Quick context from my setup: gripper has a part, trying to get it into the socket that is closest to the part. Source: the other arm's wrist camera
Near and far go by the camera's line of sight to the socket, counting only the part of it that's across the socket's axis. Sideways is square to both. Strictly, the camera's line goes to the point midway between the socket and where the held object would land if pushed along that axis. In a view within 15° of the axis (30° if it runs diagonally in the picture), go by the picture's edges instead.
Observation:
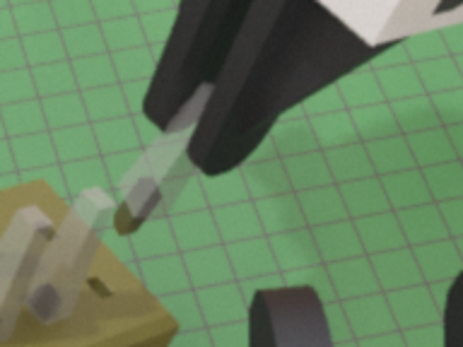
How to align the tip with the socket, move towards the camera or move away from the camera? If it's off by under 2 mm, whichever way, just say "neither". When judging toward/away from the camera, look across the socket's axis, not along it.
Away
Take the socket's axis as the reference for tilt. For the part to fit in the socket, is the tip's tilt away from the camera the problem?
Yes
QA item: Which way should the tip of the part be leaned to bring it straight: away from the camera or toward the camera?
The tip should be leaned 3° toward the camera.
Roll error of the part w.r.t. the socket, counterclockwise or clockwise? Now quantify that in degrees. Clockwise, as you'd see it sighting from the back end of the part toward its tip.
Hard to tell from this view: probably between 38° clockwise and 1° counterclockwise. A closer look or another angle would help.
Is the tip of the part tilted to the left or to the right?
The tip is tilted to the left.
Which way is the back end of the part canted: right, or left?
It's canted right.
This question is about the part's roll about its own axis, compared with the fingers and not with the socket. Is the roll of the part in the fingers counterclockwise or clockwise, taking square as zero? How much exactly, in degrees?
Hard to tell from this view: somewhere between 41° clockwise and 2° clockwise. A closer look or another angle would help.
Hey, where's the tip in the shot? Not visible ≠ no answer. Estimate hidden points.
[119, 230]
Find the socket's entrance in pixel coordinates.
[99, 287]
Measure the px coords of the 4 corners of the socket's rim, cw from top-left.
[85, 280], [97, 275], [114, 293], [101, 298]
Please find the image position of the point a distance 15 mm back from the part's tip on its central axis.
[170, 161]
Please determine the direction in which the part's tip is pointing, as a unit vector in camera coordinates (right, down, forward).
[-0.38, 0.60, 0.70]
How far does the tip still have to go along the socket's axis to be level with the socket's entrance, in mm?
12.7 mm
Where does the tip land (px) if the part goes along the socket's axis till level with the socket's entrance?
[86, 292]
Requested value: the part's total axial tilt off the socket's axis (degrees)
7
